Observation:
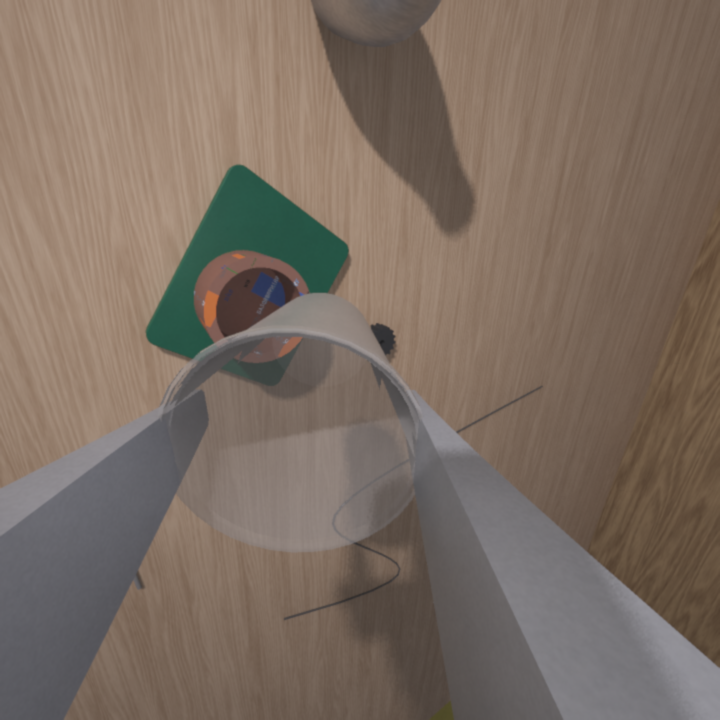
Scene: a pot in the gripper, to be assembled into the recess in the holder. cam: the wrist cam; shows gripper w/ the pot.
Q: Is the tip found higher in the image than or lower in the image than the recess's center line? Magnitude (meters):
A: Higher, 0.0037 m
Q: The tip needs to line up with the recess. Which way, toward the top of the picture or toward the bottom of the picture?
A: Down
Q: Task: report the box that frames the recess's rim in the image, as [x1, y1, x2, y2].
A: [215, 267, 302, 353]
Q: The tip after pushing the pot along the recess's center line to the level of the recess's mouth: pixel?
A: (266, 305)
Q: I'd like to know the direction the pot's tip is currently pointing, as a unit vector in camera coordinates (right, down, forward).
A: [-0.02, -0.39, 0.92]
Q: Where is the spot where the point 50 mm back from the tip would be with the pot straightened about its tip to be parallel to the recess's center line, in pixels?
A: (385, 386)
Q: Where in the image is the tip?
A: (321, 342)
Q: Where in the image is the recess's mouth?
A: (262, 312)
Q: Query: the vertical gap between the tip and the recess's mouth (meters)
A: 0.0780 m
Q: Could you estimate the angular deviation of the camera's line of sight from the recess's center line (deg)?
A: 22 deg
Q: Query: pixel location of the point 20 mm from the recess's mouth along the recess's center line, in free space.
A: (272, 320)
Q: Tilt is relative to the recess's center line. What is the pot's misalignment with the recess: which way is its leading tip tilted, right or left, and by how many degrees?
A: Right, 31 degrees
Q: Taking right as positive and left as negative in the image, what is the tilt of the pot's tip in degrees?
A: 31°
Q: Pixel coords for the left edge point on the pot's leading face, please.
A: (270, 343)
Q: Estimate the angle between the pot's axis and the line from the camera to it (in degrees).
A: 21 deg
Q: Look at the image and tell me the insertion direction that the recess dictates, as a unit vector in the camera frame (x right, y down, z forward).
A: [-0.52, -0.33, 0.78]
